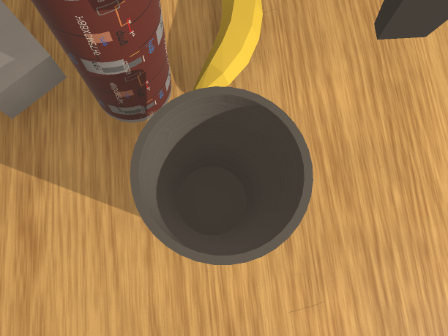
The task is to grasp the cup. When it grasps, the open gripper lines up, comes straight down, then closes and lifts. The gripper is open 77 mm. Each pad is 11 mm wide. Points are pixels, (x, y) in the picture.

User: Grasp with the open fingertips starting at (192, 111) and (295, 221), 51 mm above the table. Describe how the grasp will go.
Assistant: It's held firmly, and lifts cleanly.
